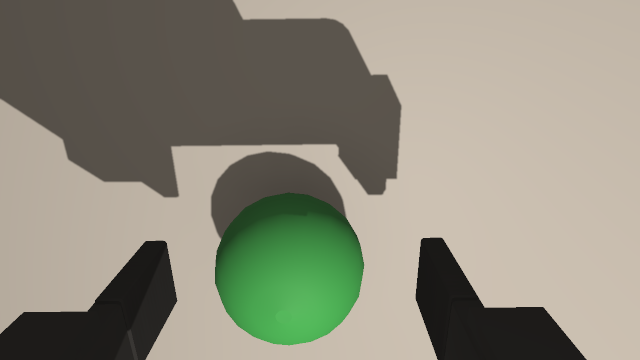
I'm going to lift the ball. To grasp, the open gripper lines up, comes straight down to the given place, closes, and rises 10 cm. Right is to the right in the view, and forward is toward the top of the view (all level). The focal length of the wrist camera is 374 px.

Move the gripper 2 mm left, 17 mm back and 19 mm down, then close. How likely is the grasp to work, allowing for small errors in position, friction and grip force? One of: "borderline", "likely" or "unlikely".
borderline
